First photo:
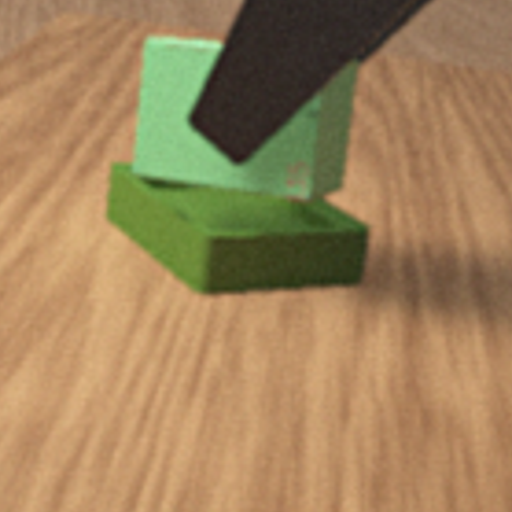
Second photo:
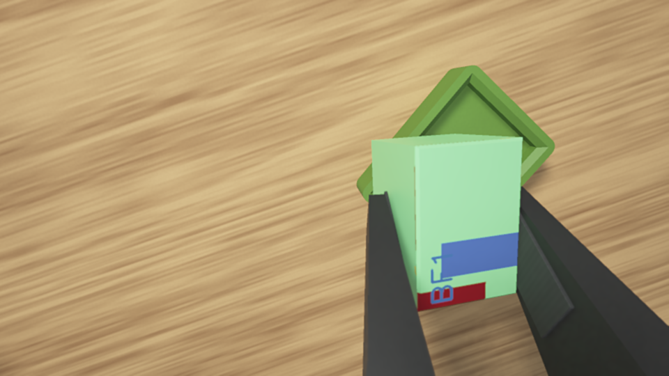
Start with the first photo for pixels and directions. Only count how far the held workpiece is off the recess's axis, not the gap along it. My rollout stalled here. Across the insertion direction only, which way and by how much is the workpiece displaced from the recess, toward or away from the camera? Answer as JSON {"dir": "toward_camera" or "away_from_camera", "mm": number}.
{"dir": "toward_camera", "mm": 20}

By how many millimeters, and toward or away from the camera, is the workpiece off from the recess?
20 mm toward the camera.

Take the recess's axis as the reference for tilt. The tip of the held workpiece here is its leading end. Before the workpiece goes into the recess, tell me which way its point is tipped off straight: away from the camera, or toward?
Toward

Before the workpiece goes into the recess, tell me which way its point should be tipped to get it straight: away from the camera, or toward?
Away
